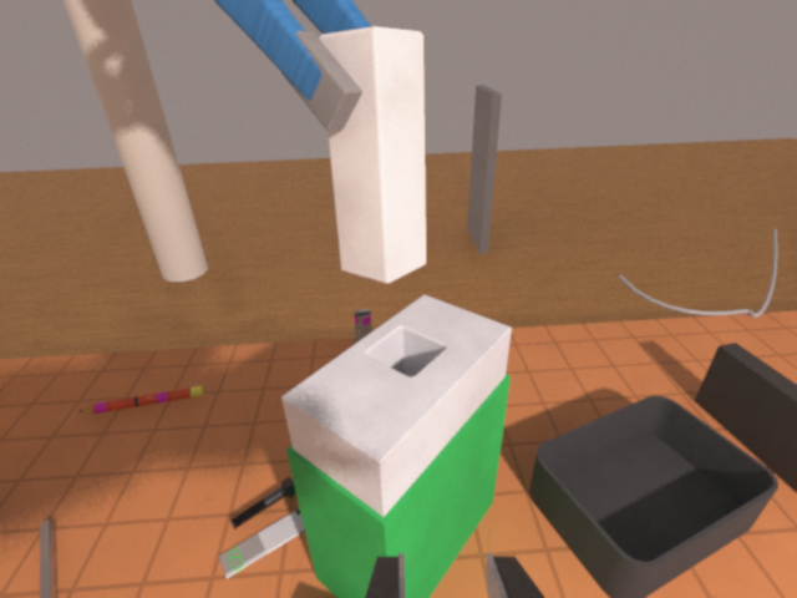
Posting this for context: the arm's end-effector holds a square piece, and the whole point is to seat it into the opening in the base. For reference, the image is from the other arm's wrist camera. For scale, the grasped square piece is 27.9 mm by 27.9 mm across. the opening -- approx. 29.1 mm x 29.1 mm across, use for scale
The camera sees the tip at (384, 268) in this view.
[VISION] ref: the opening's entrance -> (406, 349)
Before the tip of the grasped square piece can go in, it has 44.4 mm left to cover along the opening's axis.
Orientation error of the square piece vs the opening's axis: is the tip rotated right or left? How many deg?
0.6 degrees right
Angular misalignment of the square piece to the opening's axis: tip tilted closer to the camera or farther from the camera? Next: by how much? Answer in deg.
6.6 degrees closer
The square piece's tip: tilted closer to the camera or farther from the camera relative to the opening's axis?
Closer
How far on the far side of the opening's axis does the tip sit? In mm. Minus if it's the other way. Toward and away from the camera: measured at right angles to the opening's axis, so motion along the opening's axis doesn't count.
2.5
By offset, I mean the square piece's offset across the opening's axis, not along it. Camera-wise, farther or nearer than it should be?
Farther
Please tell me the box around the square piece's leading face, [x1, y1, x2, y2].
[343, 255, 423, 284]
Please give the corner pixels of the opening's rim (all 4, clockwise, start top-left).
(364, 353), (401, 325), (446, 345), (411, 377)
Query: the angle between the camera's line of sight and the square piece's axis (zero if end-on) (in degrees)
68.8
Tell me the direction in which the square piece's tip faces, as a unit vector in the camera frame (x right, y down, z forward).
[0.04, 0.90, 0.43]
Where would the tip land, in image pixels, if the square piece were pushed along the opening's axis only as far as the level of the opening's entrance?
(387, 346)
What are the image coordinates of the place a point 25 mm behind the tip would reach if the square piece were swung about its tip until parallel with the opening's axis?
(381, 215)
